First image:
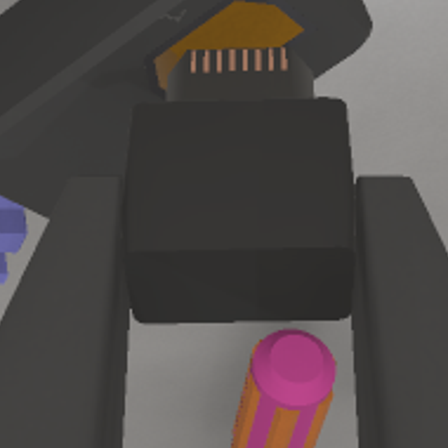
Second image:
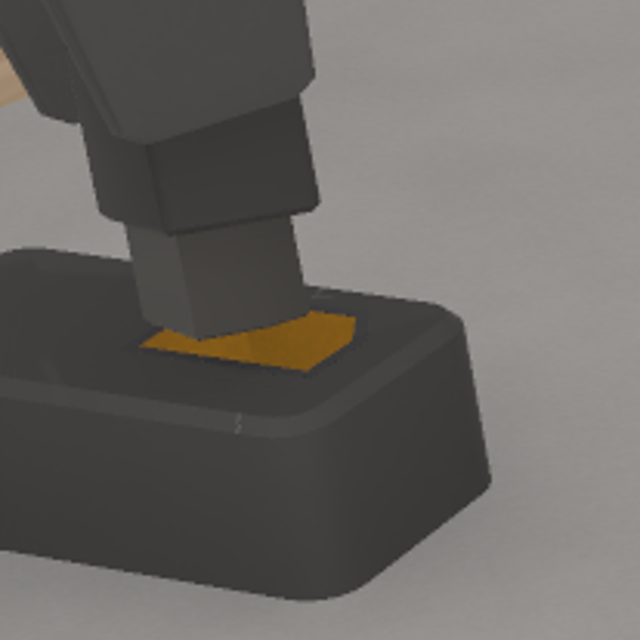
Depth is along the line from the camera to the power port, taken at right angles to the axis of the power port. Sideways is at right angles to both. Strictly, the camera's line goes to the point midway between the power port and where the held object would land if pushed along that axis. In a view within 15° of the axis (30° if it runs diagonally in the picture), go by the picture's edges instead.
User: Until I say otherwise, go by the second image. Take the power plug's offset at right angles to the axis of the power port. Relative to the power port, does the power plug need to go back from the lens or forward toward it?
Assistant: Back from the lens, 2 mm.
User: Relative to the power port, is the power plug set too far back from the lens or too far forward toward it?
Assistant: Too far forward toward the lens, 2 mm.
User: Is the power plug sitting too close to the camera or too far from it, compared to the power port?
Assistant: Too close
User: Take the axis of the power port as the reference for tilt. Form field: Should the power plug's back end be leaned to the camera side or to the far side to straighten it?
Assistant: The back end should be leaned 15° to the camera side.
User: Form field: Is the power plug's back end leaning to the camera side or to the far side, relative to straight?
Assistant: The back end leans 15° to the far side.
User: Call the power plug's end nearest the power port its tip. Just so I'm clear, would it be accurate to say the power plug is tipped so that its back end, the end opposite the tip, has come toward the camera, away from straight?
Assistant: No
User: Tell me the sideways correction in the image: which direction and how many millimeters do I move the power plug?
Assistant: Right, 2 mm
